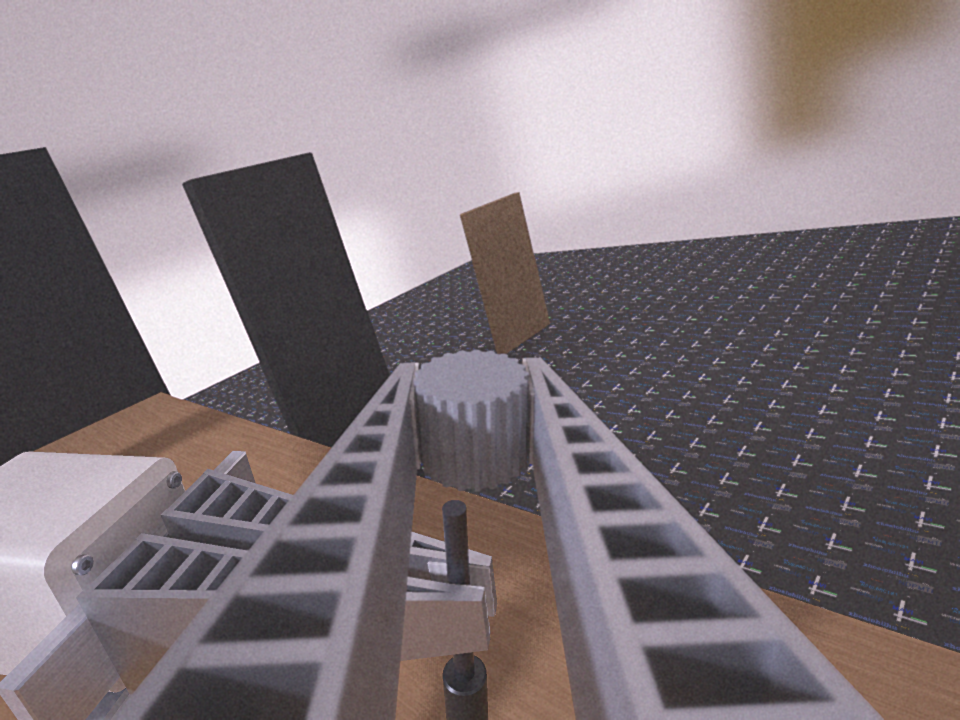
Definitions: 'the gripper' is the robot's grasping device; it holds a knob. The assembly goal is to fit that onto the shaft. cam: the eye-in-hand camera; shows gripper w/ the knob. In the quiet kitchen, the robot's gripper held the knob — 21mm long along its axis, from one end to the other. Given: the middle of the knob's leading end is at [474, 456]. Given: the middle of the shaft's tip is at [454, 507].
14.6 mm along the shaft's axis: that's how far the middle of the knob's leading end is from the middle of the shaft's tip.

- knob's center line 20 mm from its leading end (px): [471, 377]
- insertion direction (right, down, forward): [0.03, 0.90, 0.43]
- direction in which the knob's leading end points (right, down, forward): [0.03, 0.90, 0.43]
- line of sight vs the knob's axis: 54°
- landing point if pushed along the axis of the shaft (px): [476, 507]
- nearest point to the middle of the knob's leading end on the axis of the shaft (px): [451, 457]
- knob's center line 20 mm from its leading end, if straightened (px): [471, 377]
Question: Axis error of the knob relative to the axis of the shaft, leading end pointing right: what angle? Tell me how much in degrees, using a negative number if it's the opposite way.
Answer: 0
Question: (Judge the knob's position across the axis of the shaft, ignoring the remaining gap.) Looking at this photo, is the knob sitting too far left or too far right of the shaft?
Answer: It's sitting too far right.
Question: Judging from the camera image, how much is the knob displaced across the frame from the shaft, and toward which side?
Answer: 5.2 mm toward the right
